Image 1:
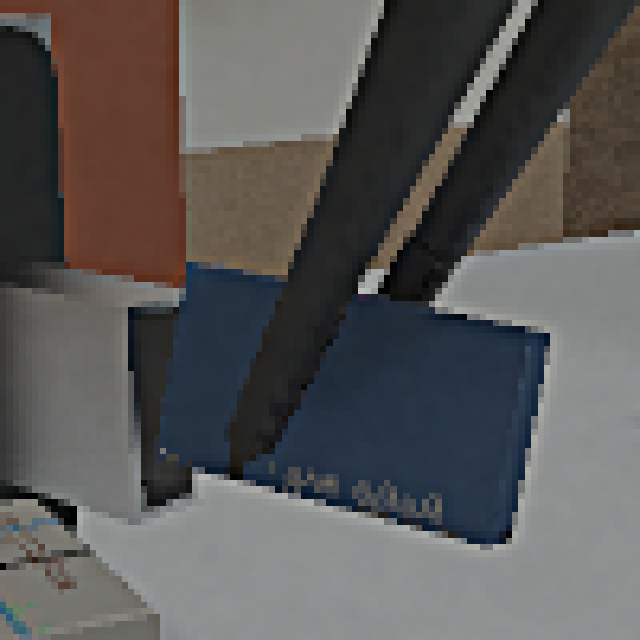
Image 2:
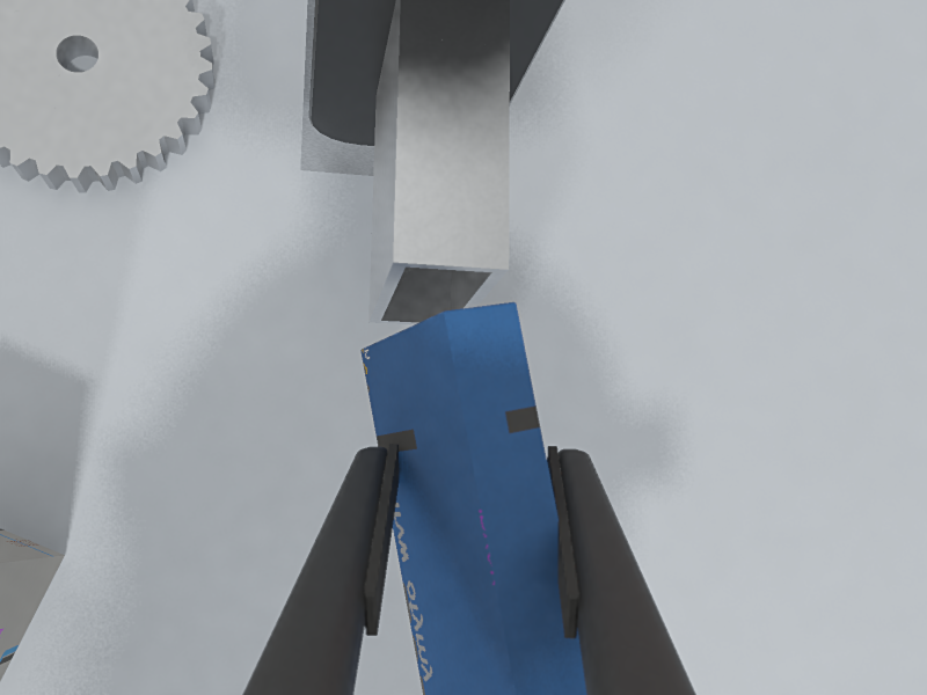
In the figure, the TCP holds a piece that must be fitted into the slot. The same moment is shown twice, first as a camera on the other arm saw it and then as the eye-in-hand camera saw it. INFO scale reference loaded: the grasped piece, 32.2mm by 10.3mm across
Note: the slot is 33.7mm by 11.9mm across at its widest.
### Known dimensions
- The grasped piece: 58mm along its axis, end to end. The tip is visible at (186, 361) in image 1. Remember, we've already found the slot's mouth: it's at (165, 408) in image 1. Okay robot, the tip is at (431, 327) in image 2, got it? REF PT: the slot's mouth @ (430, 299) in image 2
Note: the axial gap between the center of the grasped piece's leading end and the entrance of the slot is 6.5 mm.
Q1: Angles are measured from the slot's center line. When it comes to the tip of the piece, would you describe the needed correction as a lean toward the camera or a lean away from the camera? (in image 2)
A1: Away
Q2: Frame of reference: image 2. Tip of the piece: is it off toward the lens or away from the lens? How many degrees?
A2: Toward the lens, 6°
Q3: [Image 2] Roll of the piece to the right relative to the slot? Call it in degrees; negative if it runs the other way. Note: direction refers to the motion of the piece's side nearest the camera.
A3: 14
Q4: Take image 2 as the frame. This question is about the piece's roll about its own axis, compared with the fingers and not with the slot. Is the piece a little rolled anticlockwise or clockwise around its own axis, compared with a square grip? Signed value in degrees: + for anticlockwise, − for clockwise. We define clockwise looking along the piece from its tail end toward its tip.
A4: -26
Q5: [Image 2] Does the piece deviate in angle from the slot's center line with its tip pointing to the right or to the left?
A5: left
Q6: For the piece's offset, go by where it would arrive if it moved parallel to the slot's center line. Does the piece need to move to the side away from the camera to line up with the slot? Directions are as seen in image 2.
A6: Yes
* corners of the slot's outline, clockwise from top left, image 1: (135, 317), (187, 303), (192, 493), (143, 512)
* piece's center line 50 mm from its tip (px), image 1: (470, 427)
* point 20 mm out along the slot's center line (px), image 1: (253, 431)
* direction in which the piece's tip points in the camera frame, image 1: [-0.83, -0.27, 0.48]
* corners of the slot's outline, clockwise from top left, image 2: (405, 267), (492, 272), (450, 324), (380, 320)
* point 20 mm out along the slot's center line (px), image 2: (428, 430)
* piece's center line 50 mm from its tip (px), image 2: (497, 684)
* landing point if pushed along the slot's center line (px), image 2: (431, 282)
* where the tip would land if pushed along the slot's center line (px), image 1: (157, 354)
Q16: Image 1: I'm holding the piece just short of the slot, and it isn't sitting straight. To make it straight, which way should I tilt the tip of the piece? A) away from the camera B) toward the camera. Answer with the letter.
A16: A
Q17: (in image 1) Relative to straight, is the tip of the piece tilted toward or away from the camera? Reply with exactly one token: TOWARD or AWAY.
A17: TOWARD
